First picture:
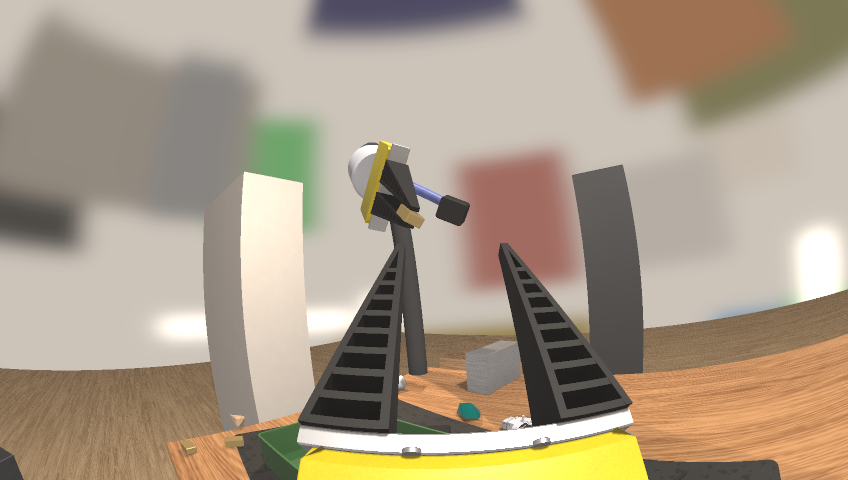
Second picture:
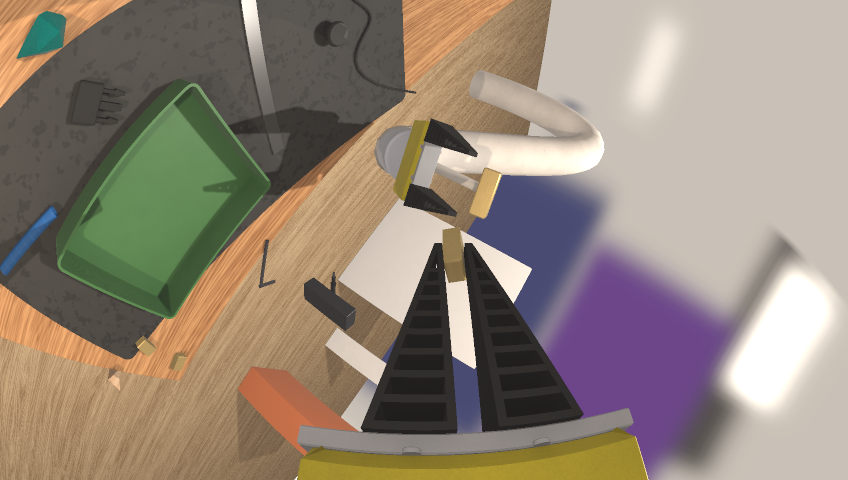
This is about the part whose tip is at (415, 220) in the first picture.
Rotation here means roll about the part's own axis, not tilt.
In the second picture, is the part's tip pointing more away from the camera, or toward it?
Away

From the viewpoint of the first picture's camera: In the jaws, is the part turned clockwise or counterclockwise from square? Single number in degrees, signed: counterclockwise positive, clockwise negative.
-14

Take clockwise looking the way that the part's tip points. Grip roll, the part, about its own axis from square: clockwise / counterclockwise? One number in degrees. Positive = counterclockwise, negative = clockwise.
+14

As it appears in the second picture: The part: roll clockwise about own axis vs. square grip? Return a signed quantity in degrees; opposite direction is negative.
-14
